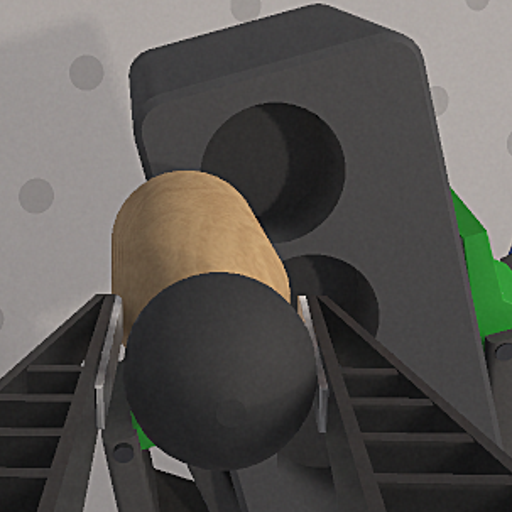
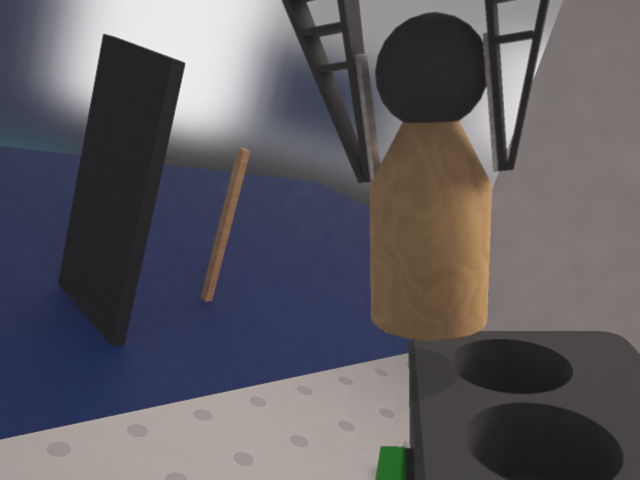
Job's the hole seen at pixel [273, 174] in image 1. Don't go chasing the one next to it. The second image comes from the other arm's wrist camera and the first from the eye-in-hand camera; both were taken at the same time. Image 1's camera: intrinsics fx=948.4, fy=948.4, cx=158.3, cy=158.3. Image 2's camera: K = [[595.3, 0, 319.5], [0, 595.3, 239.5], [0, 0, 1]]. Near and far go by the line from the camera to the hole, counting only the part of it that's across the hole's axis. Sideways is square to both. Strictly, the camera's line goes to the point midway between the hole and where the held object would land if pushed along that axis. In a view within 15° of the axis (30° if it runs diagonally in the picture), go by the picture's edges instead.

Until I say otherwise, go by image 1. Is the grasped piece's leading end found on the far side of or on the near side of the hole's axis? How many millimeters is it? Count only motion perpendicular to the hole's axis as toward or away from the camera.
far side, 1 mm
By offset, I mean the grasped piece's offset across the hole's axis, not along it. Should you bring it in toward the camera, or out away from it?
In toward the camera
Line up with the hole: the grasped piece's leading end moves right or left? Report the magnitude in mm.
right, 20 mm
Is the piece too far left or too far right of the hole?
left
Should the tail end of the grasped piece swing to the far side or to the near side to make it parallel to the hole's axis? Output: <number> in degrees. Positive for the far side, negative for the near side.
2
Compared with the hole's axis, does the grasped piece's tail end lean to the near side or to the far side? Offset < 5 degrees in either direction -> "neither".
neither
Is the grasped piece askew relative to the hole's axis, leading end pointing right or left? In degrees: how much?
left, 1 degree
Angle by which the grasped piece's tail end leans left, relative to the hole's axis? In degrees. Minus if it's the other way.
-1
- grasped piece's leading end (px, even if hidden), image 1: (184, 241)
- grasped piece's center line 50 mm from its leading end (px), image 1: (213, 349)
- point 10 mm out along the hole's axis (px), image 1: (281, 188)
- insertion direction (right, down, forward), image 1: [-0.04, -0.24, 0.97]
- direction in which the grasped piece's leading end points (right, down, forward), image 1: [-0.05, -0.20, 0.98]
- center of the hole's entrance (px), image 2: (509, 363)
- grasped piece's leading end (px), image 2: (428, 319)
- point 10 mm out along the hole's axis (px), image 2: (511, 326)
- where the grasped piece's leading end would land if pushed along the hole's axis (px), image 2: (428, 370)
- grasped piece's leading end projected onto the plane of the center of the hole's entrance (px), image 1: (179, 219)
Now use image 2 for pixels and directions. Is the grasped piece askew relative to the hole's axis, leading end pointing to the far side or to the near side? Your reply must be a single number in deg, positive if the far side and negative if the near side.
-3
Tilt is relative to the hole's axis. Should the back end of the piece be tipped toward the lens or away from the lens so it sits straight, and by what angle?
Toward the lens, 3°
